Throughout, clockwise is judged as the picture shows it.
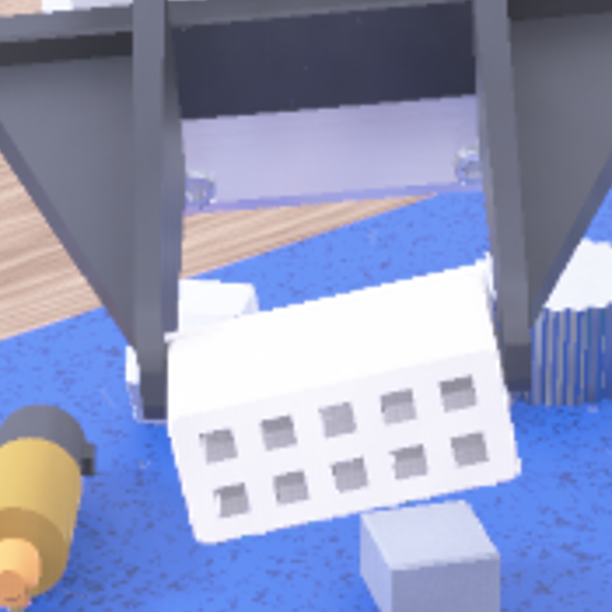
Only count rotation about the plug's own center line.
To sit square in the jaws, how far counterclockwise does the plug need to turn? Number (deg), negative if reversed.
-8
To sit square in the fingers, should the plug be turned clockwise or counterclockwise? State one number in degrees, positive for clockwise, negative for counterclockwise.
8
